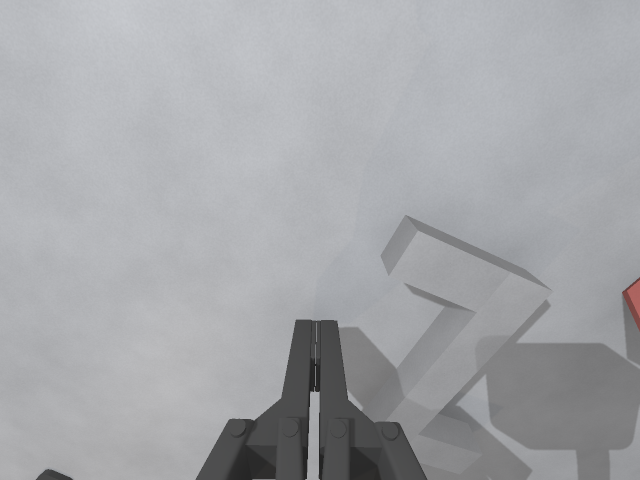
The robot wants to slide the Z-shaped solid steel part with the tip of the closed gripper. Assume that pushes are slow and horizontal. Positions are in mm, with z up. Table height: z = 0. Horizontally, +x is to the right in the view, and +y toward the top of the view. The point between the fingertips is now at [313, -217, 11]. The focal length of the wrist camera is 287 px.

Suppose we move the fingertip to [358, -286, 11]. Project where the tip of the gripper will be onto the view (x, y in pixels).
[399, 434]

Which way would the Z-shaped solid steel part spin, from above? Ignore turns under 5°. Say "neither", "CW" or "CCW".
CCW
